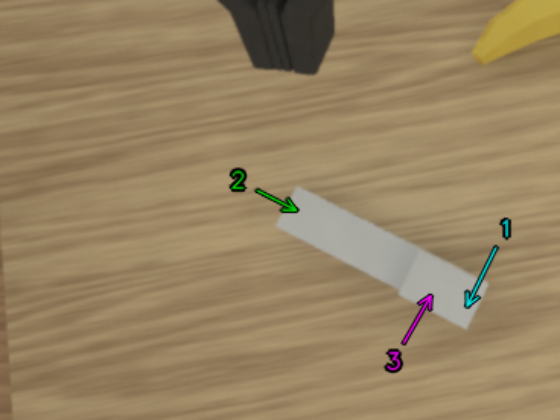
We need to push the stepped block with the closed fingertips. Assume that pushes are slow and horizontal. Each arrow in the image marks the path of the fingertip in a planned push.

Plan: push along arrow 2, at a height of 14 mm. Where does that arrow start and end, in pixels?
From (257, 190) to (296, 210)

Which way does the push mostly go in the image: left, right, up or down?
right

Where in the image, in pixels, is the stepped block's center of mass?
(399, 263)

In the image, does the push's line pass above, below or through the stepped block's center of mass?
Through it

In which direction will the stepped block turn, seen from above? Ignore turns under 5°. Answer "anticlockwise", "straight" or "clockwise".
straight
